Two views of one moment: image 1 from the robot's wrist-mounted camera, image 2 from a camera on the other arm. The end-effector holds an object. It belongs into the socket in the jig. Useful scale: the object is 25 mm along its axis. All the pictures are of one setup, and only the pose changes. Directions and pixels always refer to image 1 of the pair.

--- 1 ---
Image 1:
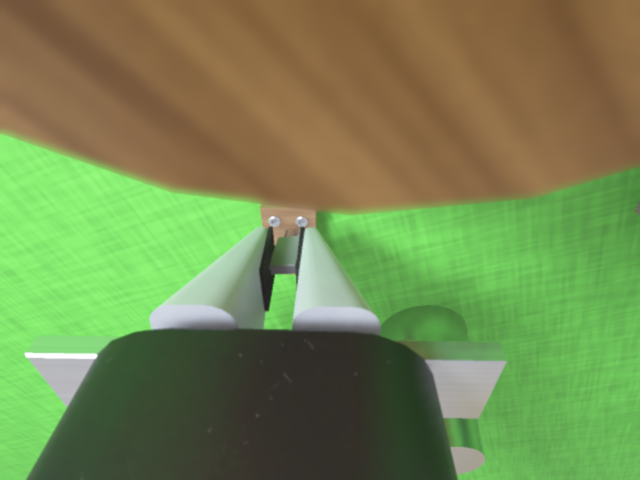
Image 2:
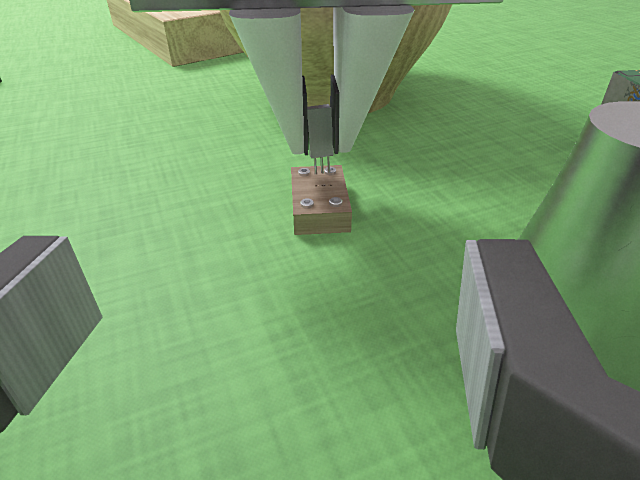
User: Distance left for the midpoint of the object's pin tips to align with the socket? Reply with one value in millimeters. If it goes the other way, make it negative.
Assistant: -0.8

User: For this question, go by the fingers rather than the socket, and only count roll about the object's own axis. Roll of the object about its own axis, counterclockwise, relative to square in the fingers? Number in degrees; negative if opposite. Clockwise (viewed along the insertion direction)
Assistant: 7

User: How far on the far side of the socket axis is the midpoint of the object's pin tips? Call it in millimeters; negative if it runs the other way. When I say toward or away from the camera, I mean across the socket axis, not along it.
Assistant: -5.8

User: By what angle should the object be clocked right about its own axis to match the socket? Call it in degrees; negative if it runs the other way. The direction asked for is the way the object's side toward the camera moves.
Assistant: 7
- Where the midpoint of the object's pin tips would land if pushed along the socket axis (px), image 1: (293, 227)

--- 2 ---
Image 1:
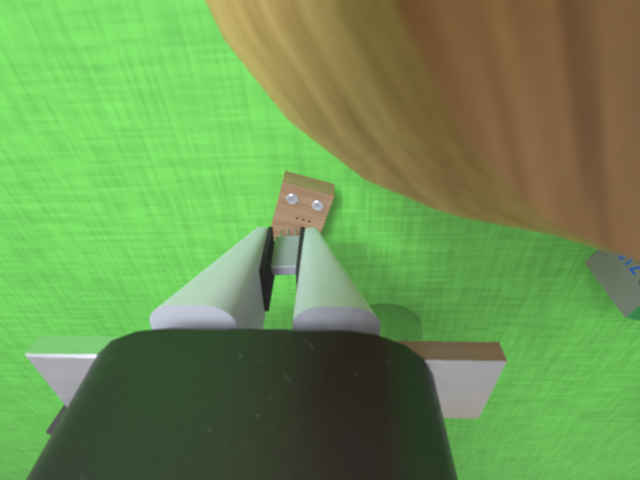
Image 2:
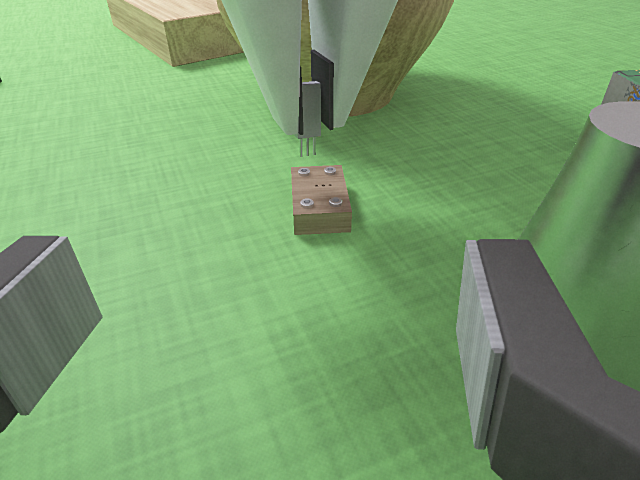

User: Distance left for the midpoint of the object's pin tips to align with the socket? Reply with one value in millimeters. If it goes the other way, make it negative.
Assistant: -5.1

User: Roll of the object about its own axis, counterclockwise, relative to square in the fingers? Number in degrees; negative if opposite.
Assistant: 2

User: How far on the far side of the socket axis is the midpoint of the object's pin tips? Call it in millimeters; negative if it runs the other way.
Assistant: -3.2

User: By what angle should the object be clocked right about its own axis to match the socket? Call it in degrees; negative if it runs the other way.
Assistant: 18
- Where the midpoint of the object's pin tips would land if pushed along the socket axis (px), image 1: (291, 212)
